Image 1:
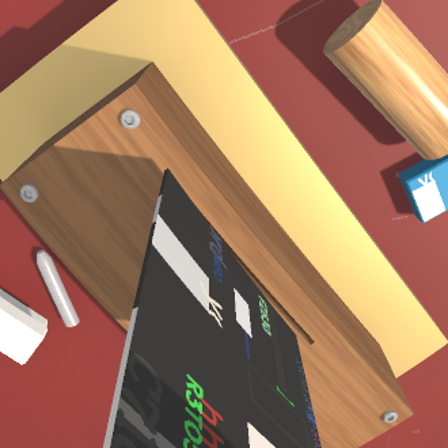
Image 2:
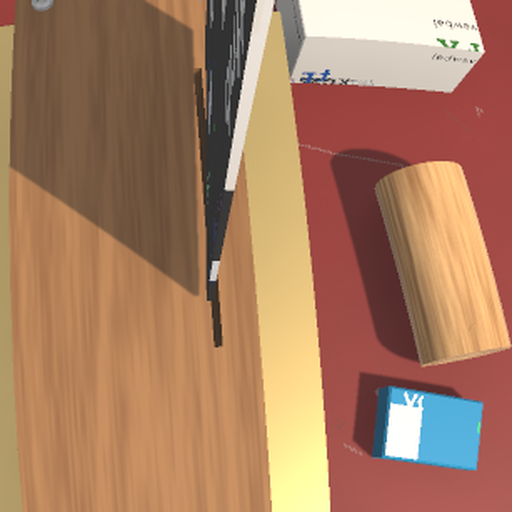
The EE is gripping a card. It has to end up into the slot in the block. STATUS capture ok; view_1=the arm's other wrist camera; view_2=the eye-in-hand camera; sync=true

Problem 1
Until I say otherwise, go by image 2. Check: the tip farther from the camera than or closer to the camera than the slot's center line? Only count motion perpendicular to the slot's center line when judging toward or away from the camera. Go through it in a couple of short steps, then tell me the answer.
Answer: Image 2: tip at [208, 152], slot at [207, 195]
Image 1: tip at [235, 260], slot at [250, 274]
Let g be the gap along the axis, d the offset away from image 2's camera, and s the offset to the right in image 2
s ≈ -1.2 mm
In image 2 it looks 7.7 mm out along the axis: 0.39 g + 0.92 d + 0.01 s = 7.7
In image 1 it looks -3.7 mm out along the axis: 0.5 g - 0.84 d - 0.23 s = -3.7
Solving: g = 3.6 mm, d = 6.9 mm
=> Farther
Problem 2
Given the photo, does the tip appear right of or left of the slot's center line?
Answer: Left
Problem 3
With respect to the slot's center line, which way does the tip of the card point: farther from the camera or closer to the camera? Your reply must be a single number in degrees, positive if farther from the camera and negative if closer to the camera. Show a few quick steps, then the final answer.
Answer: If it were straight, the card would be seen about 27° from end-on
It's seen about 25° from end-on
Its back end leans 27 - 25 = 2° closer to the camera, so its tip points farther from the camera
=> 2
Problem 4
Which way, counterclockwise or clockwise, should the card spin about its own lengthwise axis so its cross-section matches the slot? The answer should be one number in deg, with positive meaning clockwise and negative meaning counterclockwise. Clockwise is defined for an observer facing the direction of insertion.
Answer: -4
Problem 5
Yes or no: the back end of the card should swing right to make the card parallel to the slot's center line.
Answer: Yes
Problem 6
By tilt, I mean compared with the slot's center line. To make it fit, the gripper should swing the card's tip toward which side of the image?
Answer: Left
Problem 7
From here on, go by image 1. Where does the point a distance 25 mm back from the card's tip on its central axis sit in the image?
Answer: [239, 326]
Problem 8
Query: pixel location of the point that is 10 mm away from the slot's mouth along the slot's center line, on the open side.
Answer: [253, 296]
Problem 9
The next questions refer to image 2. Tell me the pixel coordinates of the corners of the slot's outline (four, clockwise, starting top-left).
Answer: [193, 71], [201, 71], [222, 341], [213, 342]
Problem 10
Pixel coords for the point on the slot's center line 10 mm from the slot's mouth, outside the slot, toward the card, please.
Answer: [211, 172]
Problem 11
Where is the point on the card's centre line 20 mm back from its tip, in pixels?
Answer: [213, 97]
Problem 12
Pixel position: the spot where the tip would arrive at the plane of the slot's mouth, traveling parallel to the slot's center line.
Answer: [206, 160]
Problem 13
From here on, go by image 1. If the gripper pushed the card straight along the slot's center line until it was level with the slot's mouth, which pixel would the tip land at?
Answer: [234, 253]
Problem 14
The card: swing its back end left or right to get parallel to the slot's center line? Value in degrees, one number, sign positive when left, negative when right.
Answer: -1
